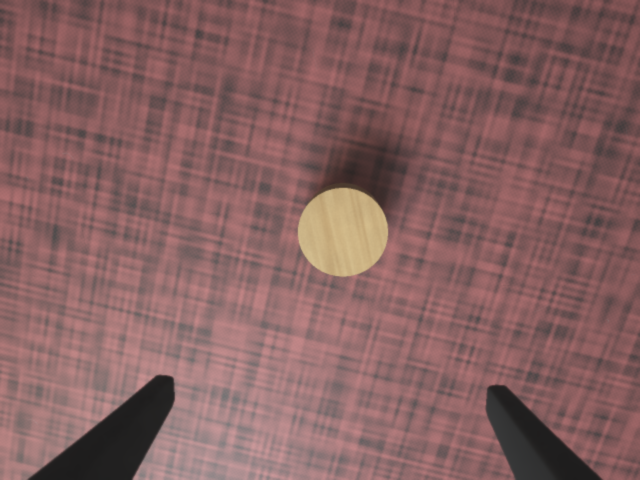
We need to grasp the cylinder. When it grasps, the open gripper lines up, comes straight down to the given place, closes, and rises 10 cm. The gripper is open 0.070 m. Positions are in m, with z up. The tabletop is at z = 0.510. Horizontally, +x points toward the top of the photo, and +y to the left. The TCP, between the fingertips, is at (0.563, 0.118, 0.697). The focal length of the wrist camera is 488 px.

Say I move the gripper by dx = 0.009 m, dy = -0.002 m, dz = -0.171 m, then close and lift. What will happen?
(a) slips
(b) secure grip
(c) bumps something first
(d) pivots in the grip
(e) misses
b

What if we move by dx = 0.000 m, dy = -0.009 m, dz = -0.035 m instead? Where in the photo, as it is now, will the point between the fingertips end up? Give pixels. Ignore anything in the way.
(361, 334)

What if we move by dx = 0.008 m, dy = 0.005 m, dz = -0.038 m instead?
(315, 306)
